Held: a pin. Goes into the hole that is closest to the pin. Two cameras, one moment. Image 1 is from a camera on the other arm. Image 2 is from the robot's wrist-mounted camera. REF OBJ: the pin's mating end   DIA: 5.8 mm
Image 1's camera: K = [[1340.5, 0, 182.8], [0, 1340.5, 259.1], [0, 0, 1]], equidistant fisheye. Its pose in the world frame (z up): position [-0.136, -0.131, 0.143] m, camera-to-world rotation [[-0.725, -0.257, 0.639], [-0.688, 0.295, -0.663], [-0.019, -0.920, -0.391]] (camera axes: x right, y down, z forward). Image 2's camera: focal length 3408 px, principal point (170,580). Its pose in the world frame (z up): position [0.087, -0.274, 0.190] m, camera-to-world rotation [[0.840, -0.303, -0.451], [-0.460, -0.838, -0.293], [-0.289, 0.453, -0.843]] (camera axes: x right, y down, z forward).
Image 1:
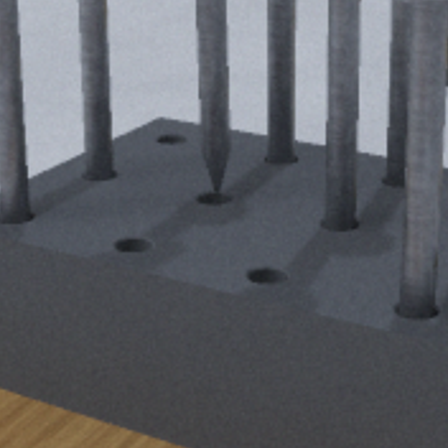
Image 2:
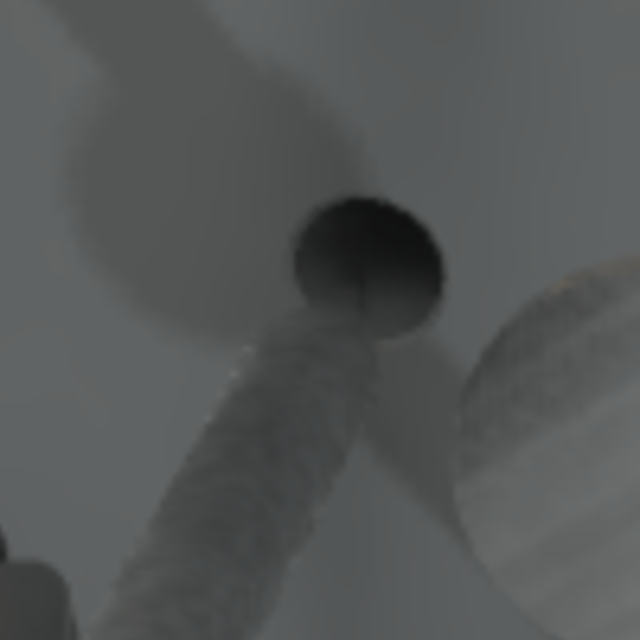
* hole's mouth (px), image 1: (213,197)
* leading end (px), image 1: (217,192)
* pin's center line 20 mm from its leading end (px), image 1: (214,92)
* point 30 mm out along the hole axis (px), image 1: (211,48)
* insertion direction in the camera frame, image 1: [0.02, 0.92, 0.39]
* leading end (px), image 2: (353,294)
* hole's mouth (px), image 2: (366,273)
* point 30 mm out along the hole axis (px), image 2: (175,573)
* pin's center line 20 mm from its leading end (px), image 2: (253,486)
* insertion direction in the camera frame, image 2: [0.29, -0.45, 0.84]
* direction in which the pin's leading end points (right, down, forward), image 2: [0.25, -0.45, 0.86]
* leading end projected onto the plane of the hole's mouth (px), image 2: (359,285)
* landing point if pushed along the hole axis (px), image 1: (217,198)
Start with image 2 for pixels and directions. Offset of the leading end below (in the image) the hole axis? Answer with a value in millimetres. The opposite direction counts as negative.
0.6
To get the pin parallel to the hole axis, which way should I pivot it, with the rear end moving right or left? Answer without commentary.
left
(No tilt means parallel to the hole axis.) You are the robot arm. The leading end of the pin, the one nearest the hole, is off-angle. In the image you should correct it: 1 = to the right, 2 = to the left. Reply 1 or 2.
1
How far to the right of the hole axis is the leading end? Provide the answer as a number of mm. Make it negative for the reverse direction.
-0.3
